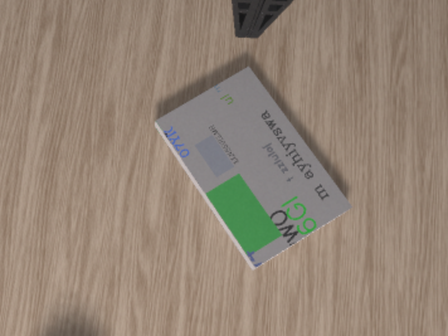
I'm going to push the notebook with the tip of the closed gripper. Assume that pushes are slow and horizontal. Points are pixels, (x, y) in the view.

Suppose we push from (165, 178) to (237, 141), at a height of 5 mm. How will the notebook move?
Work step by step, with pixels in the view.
In the view, it goes mostly right.
The center of mass is at (250, 165).
The push's line passes above the center of mass.
Pushing right, above the center of mass, turns it clockwise.
Answer: It slides, and turns clockwise by about 30° (seen from above).
